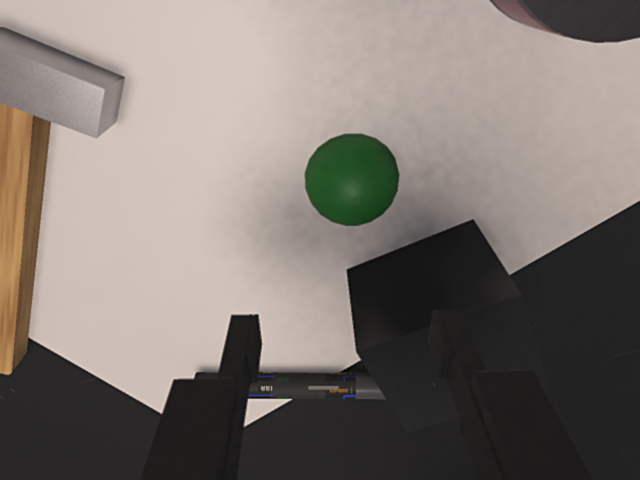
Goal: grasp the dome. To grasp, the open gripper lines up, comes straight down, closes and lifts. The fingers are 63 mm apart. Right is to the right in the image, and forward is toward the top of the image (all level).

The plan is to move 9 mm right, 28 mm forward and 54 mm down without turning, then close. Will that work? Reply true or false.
false

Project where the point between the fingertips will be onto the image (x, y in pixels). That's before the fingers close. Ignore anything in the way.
(358, 194)

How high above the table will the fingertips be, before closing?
15 mm
